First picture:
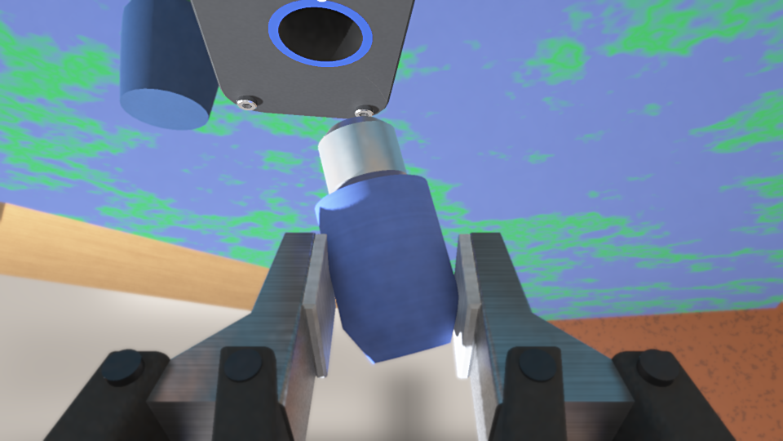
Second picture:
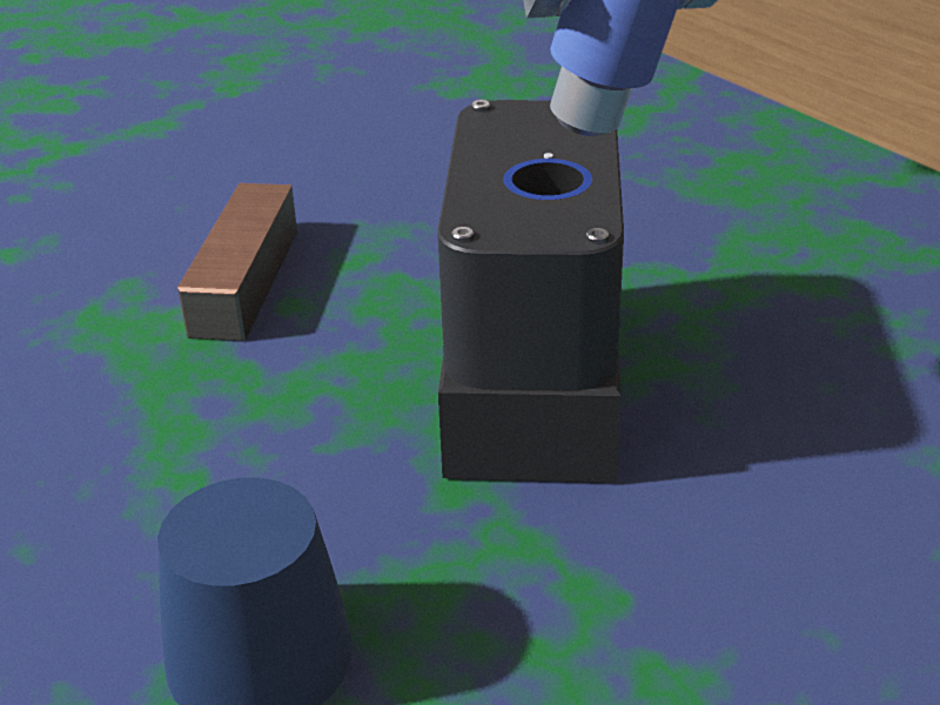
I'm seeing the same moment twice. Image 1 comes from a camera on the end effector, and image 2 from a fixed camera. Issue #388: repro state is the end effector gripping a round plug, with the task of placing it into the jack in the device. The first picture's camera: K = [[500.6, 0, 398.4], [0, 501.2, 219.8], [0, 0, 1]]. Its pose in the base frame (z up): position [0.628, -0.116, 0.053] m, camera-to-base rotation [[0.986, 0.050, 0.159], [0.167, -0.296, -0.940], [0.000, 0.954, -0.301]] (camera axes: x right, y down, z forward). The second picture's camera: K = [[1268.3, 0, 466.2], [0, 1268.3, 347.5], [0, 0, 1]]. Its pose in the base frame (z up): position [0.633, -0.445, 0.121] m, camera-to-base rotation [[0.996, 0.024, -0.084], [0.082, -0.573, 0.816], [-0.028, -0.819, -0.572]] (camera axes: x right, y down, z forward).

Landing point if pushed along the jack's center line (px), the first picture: [356, 58]
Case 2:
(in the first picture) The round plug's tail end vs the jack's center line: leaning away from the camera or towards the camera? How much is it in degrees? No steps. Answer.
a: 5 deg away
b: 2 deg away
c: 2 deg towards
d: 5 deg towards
b
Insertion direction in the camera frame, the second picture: [0.03, 0.82, 0.57]
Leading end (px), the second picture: [582, 123]
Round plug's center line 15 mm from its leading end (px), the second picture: [603, 57]
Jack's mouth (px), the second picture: [547, 178]
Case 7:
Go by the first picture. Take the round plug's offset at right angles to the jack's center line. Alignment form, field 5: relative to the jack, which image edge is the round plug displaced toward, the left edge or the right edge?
Right edge
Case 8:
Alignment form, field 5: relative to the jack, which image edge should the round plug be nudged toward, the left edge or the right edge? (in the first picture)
Left edge
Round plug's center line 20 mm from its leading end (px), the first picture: [379, 228]
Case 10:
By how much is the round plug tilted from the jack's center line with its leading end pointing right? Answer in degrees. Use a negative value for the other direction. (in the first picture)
-15
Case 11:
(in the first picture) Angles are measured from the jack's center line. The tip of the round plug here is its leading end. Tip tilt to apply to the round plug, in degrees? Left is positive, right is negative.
-15°
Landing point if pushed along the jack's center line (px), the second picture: [580, 191]
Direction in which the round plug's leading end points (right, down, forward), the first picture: [-0.25, -0.94, 0.23]
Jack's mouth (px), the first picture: [321, 36]
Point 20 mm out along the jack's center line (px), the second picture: [548, 93]
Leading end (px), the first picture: [354, 129]
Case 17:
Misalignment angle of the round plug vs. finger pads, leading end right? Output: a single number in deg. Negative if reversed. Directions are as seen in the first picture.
-15
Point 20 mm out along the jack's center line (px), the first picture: [315, 132]
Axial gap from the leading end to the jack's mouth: 15.8 mm
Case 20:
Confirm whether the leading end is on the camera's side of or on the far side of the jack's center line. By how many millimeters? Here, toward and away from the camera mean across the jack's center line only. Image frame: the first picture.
6.0 mm to the far side
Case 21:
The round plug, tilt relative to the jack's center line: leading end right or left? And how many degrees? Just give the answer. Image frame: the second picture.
15 deg left
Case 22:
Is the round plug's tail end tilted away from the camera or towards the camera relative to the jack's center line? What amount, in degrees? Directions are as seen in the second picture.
1 deg towards
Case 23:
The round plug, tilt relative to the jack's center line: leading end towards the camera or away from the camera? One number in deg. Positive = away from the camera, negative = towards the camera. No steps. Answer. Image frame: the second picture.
+1
